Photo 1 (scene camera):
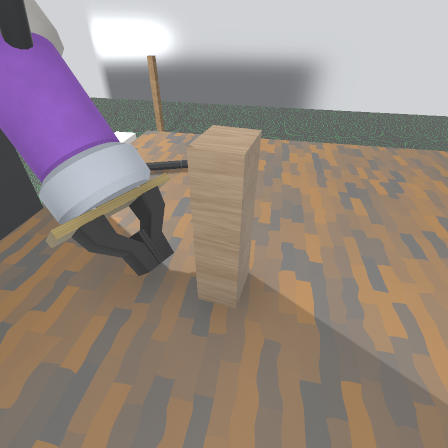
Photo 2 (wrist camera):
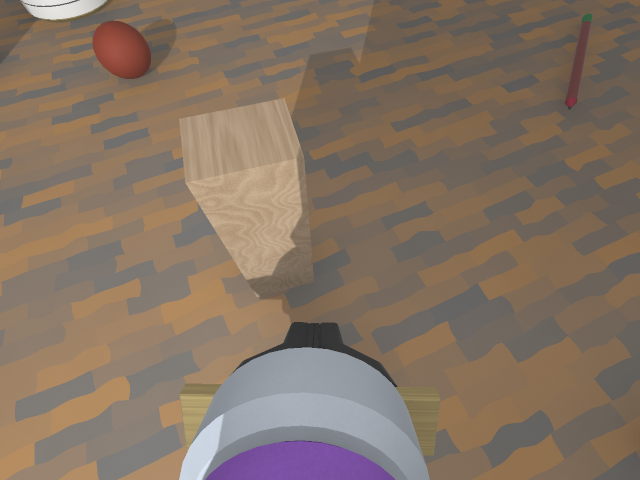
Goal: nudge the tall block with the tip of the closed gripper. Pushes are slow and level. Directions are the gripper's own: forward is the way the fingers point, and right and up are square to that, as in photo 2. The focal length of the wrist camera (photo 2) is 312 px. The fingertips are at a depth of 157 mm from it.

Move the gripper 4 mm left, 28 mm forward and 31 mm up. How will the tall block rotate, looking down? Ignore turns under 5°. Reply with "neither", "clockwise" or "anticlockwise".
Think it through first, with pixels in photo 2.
The push goes from (314, 340) to (308, 265).
In photo 2, it goes mostly up.
The center of mass is at (266, 224). Projected to the push's height, it's at (278, 260).
The push's line passes right of the center of mass.
Pushing up, right of the center of mass, turns it counterclockwise.
Answer: anticlockwise

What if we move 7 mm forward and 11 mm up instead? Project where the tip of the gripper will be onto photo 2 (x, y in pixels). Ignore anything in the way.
(314, 313)
